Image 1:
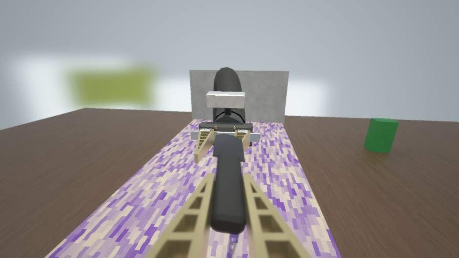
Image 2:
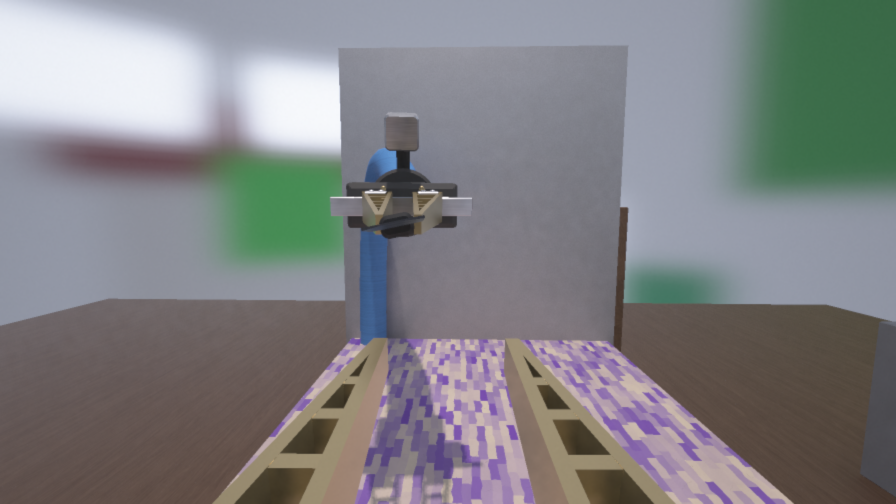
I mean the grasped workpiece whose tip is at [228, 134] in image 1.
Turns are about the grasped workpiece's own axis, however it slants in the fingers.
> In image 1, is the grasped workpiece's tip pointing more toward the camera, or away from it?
Away
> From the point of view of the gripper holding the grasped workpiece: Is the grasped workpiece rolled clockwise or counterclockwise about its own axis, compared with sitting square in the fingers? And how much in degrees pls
11.7° clockwise
